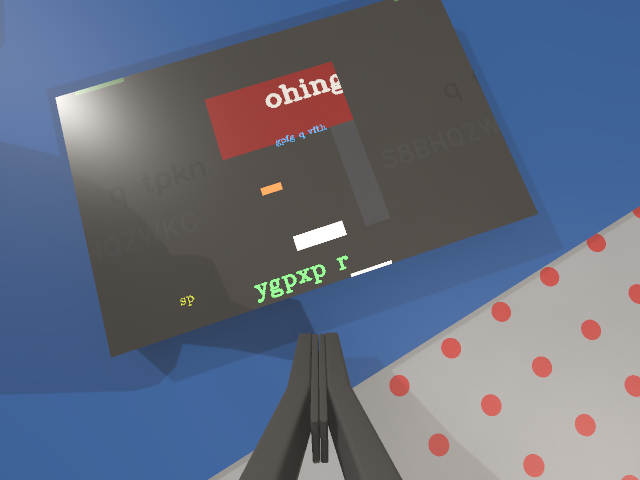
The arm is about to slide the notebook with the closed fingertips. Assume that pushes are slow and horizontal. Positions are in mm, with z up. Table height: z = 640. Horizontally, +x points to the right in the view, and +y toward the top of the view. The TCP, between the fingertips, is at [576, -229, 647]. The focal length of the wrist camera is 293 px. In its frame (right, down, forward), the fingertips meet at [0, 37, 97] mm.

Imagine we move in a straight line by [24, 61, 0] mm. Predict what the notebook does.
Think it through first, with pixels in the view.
The push goes from [319, 352] to [385, 174].
In the view, it goes mostly up.
The center of mass is at [290, 161].
The push's line passes right of the center of mass.
Pushing up, right of the center of mass, turns it counterclockwise.
Answer: It slides, and turns counterclockwise by about 25° (seen from above).

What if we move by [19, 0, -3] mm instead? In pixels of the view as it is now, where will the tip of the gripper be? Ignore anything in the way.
[374, 350]
